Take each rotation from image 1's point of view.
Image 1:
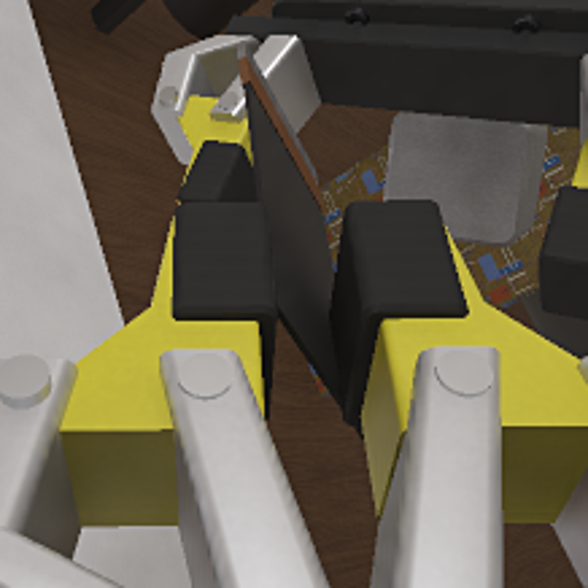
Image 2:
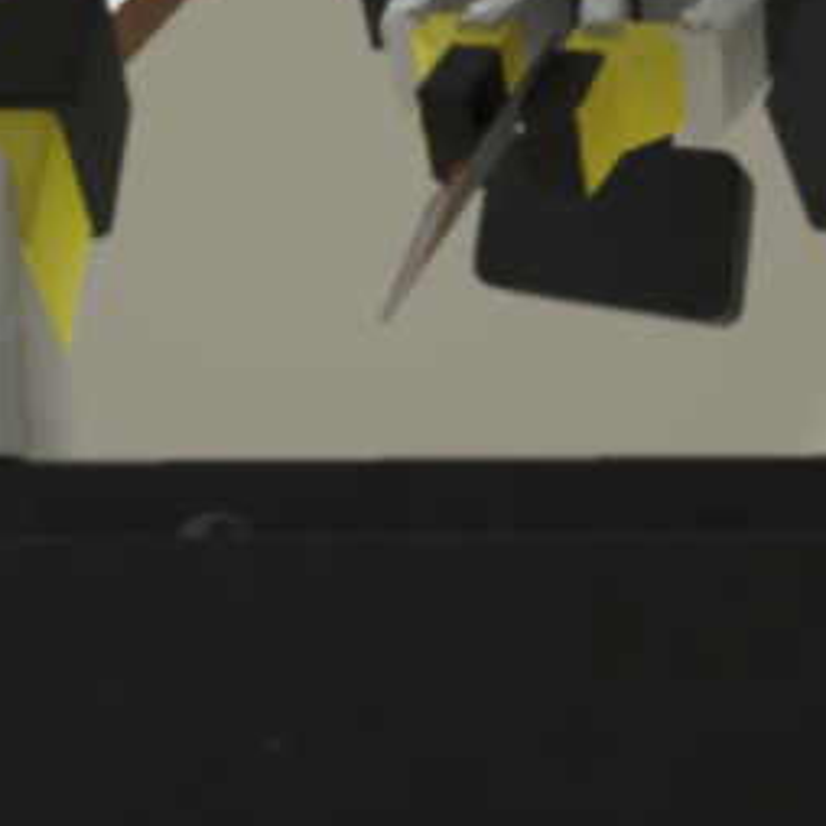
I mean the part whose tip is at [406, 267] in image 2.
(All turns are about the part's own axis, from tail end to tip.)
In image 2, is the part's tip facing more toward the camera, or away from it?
Toward

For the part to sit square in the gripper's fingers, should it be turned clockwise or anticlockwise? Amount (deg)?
27° clockwise

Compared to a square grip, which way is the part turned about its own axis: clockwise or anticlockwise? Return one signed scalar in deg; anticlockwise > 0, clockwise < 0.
27
